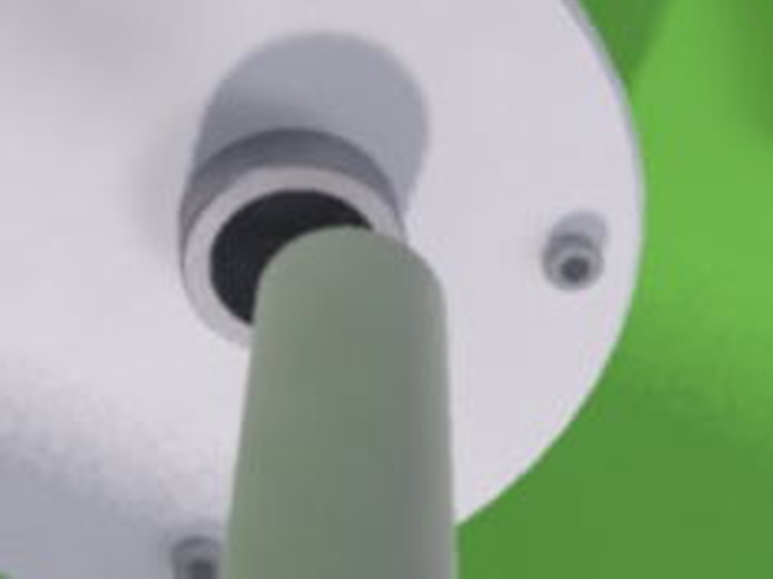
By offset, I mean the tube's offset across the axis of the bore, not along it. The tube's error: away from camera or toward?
Toward the camera.
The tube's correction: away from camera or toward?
Away from the camera.
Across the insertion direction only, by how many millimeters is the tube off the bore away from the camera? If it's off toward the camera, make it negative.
-6.4 mm
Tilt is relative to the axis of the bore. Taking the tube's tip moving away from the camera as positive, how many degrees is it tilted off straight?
2.5°
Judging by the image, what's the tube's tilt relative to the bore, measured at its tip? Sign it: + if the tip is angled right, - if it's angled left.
9.5°
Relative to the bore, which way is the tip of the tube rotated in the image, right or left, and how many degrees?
Right, 9.5 degrees
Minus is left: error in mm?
4.4 mm
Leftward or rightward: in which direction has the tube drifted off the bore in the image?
Rightward
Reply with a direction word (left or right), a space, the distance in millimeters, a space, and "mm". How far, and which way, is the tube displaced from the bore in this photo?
right 4.4 mm
